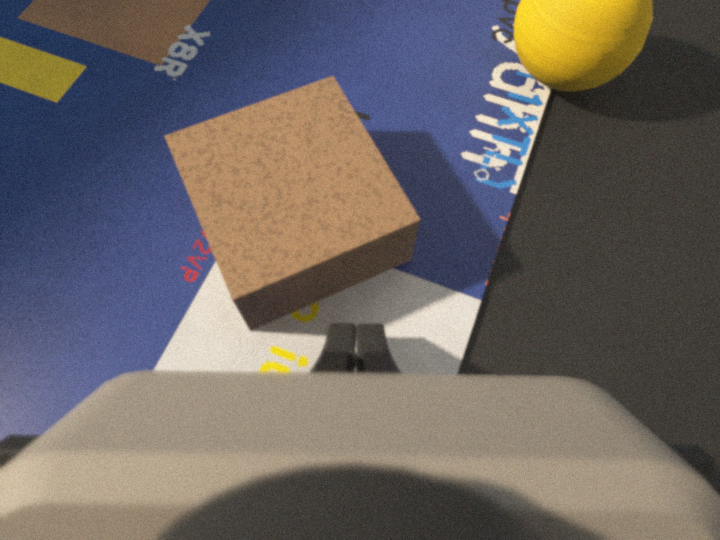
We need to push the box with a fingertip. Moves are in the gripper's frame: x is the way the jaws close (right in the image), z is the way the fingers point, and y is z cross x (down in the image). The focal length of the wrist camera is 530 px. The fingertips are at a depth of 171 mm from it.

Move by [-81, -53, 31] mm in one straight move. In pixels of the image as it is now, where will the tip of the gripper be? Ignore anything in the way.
[135, 168]

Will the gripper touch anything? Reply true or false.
true

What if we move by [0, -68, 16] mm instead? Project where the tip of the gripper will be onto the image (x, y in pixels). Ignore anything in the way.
[359, 128]

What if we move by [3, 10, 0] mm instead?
[364, 369]
